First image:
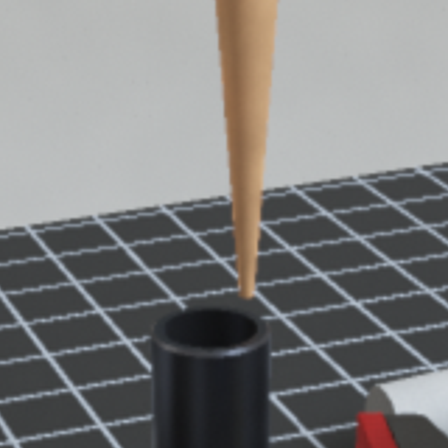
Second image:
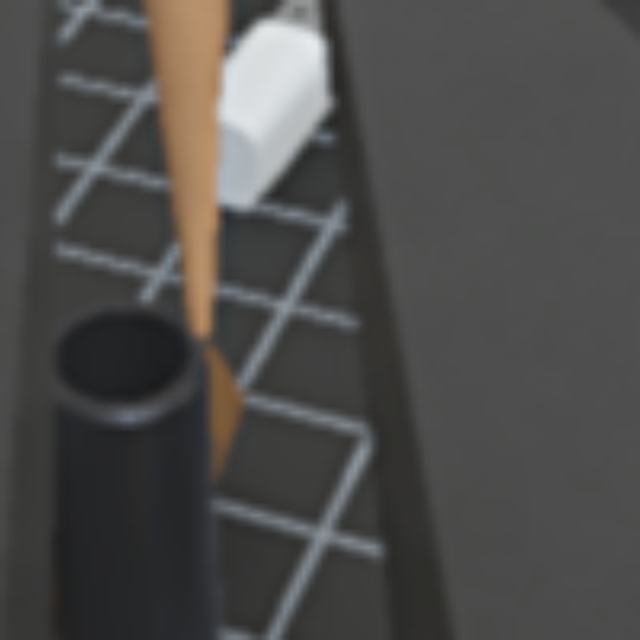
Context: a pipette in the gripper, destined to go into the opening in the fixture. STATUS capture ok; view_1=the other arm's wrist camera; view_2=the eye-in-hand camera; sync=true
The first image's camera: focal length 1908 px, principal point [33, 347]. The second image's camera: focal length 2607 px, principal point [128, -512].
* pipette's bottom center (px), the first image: [246, 295]
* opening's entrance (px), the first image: [210, 328]
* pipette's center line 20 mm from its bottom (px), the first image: [246, 122]
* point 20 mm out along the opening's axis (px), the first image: [208, 154]
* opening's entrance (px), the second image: [121, 355]
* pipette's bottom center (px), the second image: [200, 328]
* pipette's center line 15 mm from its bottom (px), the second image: [193, 163]
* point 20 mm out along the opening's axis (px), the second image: [108, 134]
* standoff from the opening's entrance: 2 mm
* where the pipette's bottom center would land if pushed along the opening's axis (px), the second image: [201, 349]
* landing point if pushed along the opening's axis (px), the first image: [246, 311]
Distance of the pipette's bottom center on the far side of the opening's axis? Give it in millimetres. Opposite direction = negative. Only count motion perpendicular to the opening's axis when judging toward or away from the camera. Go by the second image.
0
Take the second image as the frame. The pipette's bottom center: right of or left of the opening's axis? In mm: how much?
6 mm right
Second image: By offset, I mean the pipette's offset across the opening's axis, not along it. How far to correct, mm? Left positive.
6 mm
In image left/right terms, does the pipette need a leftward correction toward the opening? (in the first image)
Yes
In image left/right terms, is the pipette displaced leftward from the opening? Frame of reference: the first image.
No
